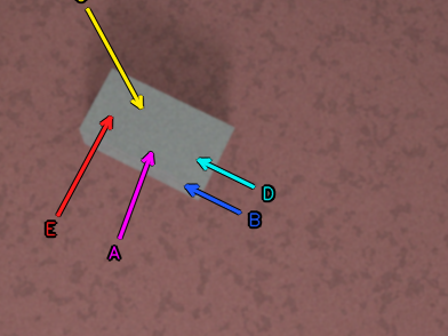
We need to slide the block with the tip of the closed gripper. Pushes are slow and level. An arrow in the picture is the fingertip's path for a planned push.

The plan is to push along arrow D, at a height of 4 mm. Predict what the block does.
It slides along with almost no turn.
